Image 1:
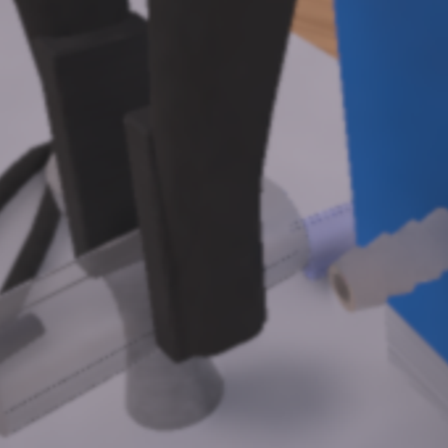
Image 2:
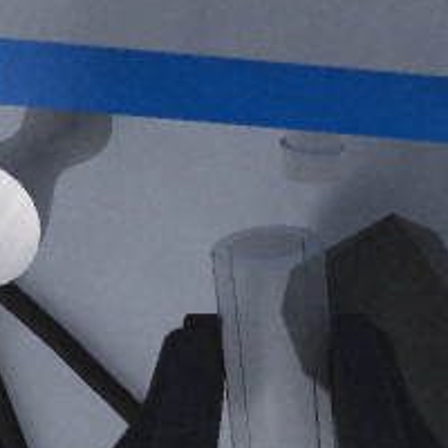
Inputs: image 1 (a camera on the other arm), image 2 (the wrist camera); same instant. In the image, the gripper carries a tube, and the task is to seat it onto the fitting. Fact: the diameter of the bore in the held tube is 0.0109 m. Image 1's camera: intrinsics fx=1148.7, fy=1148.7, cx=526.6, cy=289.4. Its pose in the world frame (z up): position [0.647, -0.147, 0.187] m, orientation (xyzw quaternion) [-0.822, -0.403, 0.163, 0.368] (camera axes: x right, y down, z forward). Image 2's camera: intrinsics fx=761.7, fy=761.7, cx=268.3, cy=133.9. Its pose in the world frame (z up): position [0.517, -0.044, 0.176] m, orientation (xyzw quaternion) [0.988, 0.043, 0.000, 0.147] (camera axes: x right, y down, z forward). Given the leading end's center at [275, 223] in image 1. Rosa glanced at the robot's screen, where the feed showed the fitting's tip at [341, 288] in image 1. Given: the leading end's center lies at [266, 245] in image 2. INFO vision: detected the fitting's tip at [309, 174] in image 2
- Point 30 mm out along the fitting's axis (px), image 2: [291, 341]
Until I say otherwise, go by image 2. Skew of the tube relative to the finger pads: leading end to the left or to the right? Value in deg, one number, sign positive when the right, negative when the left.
-4.5
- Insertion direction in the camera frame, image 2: [0.09, -0.95, -0.29]
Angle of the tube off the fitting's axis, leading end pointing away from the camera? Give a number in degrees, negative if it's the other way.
2.5
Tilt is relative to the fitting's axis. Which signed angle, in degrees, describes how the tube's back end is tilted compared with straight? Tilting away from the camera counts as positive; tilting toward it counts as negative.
-2.5°
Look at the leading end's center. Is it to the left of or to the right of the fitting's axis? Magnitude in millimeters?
5.3 mm left
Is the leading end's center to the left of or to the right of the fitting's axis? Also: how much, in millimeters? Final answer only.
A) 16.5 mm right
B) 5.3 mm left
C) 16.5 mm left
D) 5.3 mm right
B
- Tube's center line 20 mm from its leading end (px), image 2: [278, 369]
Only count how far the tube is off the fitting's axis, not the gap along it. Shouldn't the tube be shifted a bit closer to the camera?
No
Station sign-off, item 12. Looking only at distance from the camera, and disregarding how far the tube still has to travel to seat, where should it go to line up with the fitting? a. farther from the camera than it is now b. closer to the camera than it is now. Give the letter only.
a
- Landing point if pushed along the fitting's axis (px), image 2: [271, 201]
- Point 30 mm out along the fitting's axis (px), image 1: [165, 371]
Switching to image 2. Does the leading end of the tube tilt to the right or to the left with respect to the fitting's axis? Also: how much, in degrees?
9.8 degrees left
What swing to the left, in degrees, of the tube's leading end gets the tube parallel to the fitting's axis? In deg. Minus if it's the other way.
-9.8
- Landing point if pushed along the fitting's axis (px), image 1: [314, 206]
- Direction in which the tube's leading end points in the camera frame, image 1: [0.66, -0.45, 0.60]
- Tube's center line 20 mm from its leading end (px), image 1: [162, 282]
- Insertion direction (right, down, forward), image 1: [0.78, -0.41, 0.47]
